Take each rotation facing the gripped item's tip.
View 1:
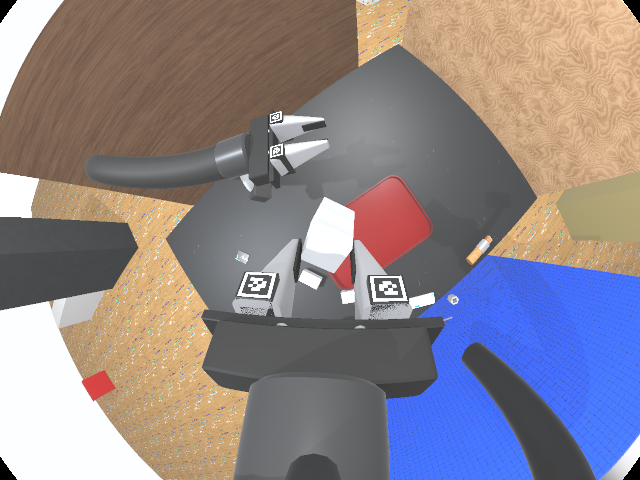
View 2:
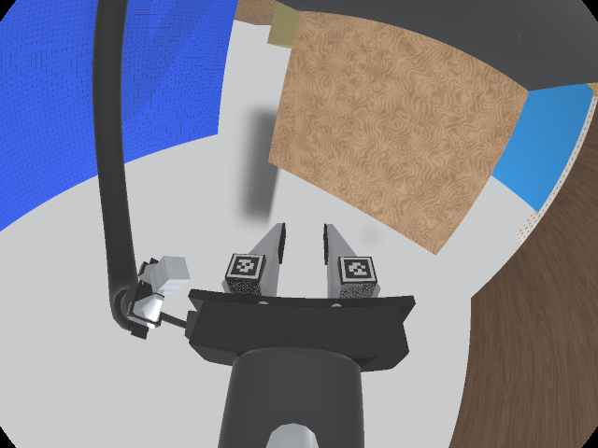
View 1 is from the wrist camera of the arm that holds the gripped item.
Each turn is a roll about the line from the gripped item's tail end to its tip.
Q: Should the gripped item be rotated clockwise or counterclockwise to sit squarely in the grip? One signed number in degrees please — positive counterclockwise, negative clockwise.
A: -25
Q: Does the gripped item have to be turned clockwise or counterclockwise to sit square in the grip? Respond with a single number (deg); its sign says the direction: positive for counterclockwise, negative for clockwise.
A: -25
